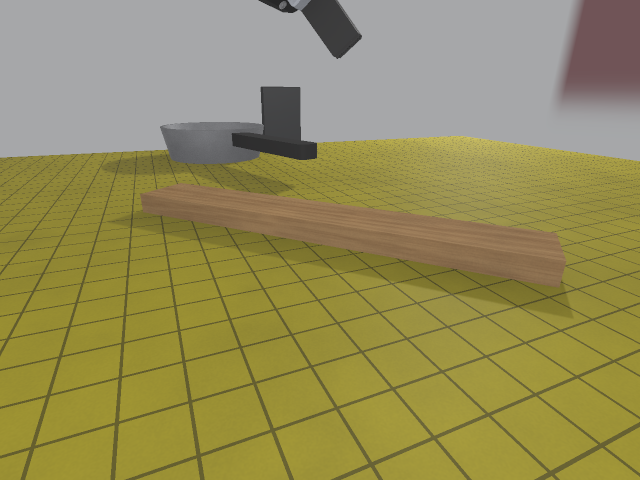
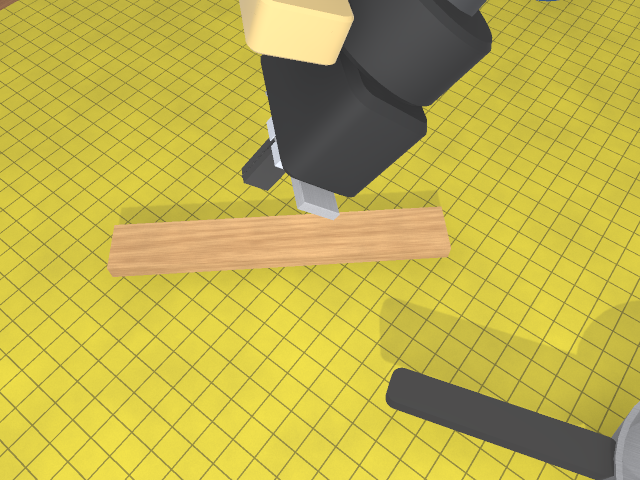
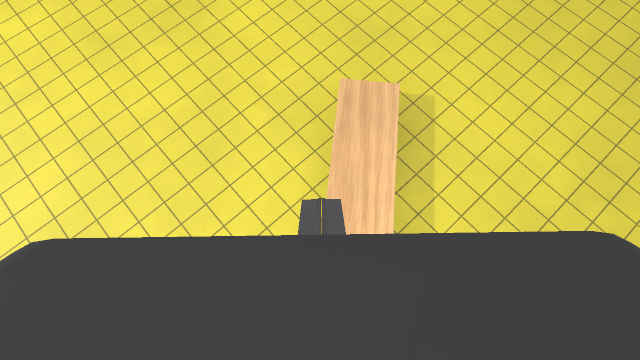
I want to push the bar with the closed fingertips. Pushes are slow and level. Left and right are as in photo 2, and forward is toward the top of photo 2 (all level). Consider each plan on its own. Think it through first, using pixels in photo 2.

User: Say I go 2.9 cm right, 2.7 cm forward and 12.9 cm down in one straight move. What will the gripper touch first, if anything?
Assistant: Path of the gripper's tip: (253, 180) to (308, 253)
Height above the table: 10.3 cm to -2.6 cm
After 9.0 cm, a finger hits the bar at (302, 235).
Answer: The bar

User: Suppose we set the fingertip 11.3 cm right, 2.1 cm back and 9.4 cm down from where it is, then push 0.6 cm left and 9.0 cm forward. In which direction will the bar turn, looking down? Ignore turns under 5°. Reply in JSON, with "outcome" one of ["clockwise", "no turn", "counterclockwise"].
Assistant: Center of mass: (280, 241)
Path: (422, 284) to (403, 186)
Looking along the push, its line passes 10.2 cm right of the center of mass.
Pushing on the right turns it counterclockwise.
Answer: {"outcome": "counterclockwise"}

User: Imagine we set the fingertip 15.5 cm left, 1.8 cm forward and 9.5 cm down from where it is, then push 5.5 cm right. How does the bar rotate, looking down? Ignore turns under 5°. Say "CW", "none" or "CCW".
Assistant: Center of mass: (280, 241)
Path: (67, 241) to (139, 241)
Looking along the push, its line passes 0.1 cm right of the center of mass.
That leaves almost no lever to turn it.
Answer: none
